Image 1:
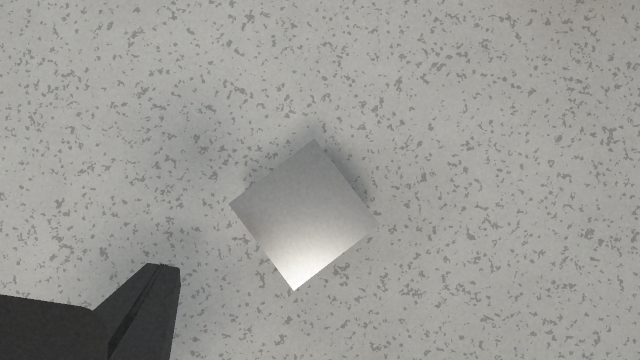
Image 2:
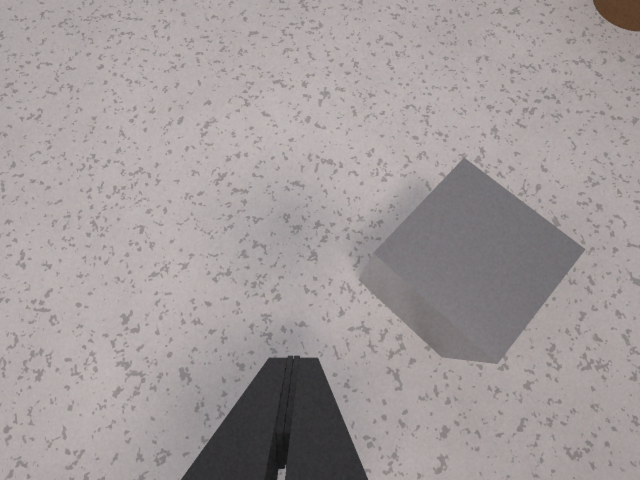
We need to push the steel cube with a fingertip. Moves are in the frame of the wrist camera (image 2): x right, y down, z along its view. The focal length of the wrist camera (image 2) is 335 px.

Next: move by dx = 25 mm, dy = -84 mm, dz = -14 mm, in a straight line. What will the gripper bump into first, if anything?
Nothing

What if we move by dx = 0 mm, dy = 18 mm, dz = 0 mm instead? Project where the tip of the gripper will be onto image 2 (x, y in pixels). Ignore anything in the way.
[294, 422]

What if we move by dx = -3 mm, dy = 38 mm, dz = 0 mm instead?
[284, 478]

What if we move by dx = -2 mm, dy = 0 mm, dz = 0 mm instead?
[288, 370]
